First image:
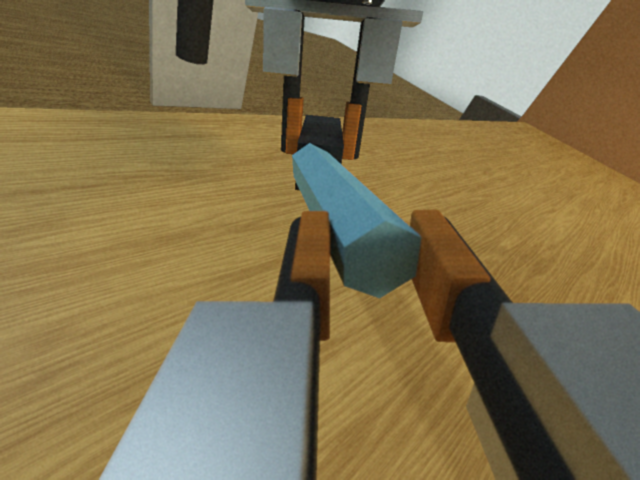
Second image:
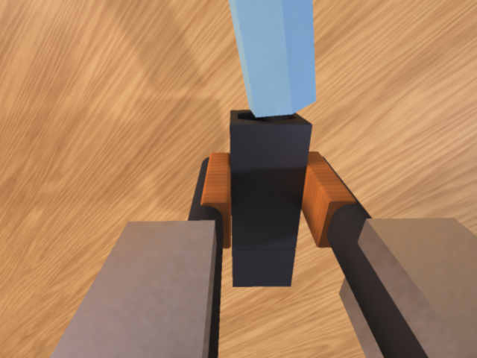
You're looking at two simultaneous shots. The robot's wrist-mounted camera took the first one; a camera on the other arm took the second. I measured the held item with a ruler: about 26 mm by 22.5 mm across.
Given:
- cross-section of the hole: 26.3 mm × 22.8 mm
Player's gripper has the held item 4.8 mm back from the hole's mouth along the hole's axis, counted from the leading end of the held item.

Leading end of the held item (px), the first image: (310,164)
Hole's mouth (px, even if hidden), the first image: (318,169)
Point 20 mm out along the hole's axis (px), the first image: (317,181)
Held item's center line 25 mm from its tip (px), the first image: (318,175)
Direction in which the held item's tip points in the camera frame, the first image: [-0.18, -0.44, 0.88]
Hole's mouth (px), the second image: (265,115)
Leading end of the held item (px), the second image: (280,104)
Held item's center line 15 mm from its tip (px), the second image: (275,62)
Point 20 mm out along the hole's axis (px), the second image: (267,61)
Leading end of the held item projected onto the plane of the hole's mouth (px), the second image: (279,117)
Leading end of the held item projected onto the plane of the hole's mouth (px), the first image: (311,161)
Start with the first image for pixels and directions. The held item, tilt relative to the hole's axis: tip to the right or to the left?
Left
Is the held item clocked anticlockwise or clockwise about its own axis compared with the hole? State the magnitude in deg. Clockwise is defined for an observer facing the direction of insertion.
7° anticlockwise
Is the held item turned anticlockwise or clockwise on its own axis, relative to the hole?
Anticlockwise
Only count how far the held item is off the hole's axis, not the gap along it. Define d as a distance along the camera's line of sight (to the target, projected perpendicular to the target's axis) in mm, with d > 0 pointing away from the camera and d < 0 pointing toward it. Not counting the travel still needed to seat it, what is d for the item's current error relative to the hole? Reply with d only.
-4.4
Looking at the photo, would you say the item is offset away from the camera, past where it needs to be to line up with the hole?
No
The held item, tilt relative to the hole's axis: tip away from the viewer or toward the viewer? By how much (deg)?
8° away
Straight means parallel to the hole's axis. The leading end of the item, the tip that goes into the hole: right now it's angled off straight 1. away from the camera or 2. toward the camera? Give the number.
1
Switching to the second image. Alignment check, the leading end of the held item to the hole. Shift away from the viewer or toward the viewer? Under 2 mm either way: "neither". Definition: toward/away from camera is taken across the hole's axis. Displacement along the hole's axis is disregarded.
Away
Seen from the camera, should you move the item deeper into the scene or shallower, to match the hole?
Deeper
